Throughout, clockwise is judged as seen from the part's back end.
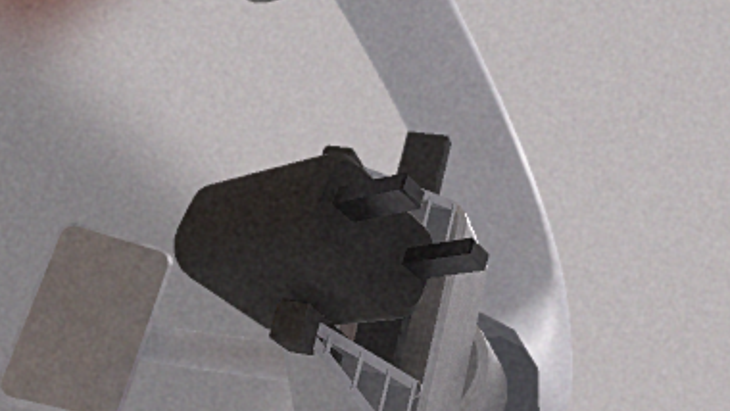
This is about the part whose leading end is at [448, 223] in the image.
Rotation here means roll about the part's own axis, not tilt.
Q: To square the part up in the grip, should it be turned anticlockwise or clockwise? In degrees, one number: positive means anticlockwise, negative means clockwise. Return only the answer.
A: -10
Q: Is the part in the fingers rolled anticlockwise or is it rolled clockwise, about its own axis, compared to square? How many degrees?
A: 10 degrees anticlockwise
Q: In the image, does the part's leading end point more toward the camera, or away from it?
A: Toward
